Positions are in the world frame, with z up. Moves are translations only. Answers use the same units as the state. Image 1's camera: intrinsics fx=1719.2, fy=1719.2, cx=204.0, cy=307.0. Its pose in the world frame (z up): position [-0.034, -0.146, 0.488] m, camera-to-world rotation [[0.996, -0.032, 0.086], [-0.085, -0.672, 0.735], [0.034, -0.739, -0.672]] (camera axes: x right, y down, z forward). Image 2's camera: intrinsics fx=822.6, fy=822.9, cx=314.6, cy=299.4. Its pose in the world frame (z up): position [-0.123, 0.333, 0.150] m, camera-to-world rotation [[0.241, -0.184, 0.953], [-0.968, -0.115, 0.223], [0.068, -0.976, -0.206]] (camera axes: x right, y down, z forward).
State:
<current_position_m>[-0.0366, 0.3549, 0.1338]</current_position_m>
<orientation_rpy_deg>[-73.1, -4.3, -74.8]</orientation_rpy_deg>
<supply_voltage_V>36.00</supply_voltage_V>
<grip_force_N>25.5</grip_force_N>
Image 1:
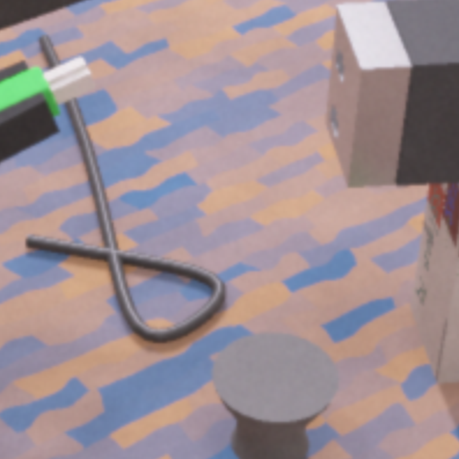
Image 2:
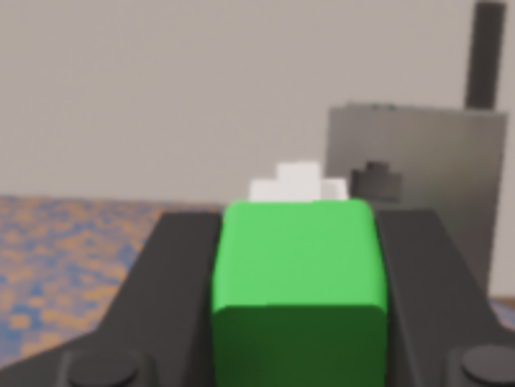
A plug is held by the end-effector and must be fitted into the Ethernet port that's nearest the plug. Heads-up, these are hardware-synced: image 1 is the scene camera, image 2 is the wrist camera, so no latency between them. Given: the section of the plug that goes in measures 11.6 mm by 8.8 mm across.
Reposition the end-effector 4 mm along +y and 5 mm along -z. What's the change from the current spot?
[0.0000, 0.0040, -0.0050]
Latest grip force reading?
25.5 N
